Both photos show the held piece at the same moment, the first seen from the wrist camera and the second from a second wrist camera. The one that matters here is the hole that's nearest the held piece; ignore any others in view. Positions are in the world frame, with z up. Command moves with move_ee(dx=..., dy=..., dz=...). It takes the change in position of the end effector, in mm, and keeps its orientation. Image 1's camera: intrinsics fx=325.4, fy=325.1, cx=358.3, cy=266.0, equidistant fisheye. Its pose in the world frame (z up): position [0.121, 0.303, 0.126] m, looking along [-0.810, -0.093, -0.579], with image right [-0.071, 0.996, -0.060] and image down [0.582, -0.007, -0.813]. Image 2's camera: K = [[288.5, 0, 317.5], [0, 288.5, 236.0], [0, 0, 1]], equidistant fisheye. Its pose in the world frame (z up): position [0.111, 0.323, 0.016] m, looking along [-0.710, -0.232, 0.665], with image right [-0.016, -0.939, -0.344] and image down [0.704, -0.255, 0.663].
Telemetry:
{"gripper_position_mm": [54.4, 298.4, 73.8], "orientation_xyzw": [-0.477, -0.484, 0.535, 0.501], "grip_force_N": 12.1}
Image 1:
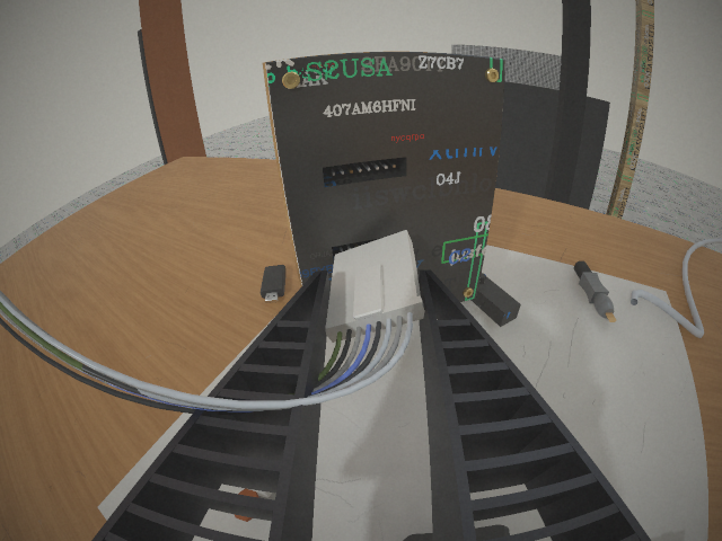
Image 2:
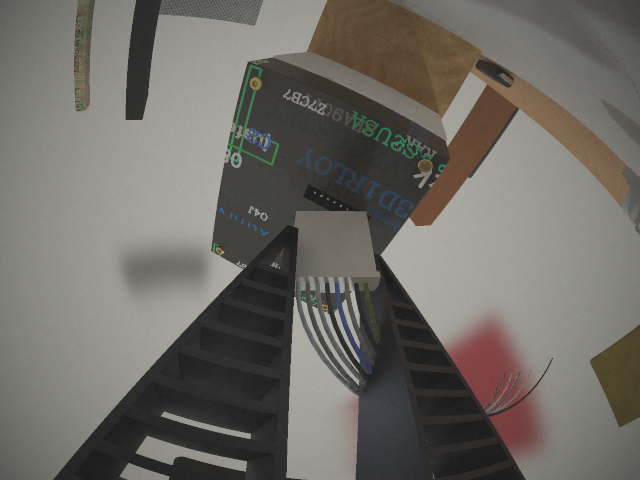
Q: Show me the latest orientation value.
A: [-0.477, -0.484, 0.535, 0.501]
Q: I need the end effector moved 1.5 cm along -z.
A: move_ee(dx=0.0, dy=0.0, dz=-15.0)
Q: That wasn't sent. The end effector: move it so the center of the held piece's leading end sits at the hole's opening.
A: move_ee(dx=-3.4, dy=-1.1, dz=-2.1)
